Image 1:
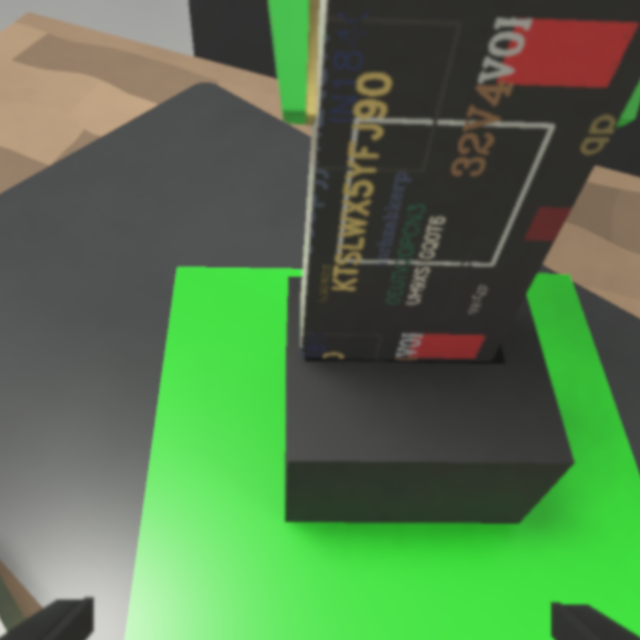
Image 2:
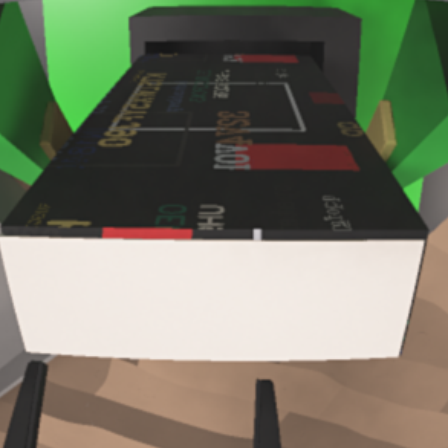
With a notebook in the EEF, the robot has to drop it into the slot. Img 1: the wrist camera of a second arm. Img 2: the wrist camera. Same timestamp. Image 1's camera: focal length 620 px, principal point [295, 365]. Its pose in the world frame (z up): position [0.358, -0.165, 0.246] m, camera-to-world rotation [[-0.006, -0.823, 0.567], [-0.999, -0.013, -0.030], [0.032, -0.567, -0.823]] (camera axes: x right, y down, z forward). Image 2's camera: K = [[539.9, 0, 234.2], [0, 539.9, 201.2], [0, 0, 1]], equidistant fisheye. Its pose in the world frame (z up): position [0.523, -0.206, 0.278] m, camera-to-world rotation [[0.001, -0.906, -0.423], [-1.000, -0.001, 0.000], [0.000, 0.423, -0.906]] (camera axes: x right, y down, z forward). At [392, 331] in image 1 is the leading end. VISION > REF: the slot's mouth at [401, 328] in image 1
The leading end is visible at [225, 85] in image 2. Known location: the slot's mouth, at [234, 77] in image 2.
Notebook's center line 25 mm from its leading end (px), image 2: [223, 103]
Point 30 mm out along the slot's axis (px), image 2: [234, 97]
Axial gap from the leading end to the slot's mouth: 1.3 mm
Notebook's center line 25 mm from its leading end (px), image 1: [406, 280]
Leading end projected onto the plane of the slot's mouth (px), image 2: [225, 84]
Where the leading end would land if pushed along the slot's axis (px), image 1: [391, 334]

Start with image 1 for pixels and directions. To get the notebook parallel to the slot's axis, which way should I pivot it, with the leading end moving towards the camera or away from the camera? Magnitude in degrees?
Towards, 1 degree
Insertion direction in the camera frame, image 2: [0.00, -0.42, 0.91]

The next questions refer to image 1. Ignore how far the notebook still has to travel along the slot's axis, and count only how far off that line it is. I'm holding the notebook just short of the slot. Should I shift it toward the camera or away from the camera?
I should shift it away from the camera.

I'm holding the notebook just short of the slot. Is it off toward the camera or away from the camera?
It's off toward the camera.
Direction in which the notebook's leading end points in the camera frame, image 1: [-0.03, 0.55, 0.83]

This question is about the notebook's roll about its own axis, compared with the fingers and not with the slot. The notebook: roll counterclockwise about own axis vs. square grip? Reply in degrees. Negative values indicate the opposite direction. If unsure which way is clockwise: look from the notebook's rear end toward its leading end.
-1
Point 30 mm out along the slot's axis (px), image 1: [419, 264]
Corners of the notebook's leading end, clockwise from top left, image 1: [302, 304], [477, 308], [487, 360], [302, 356]

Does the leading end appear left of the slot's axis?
Yes
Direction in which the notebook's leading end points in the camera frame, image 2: [0.00, -0.44, 0.90]

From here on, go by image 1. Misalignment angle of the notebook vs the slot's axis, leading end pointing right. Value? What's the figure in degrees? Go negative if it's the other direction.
0
